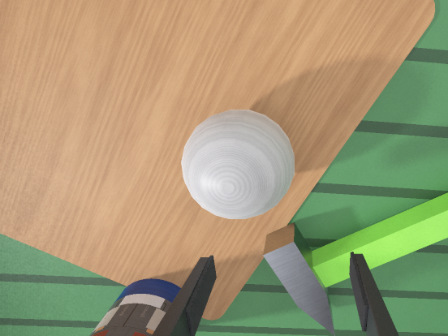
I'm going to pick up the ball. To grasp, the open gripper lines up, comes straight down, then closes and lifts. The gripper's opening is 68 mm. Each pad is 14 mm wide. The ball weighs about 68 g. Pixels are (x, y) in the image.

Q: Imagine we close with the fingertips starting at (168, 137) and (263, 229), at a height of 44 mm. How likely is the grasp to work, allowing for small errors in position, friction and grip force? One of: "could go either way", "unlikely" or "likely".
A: could go either way
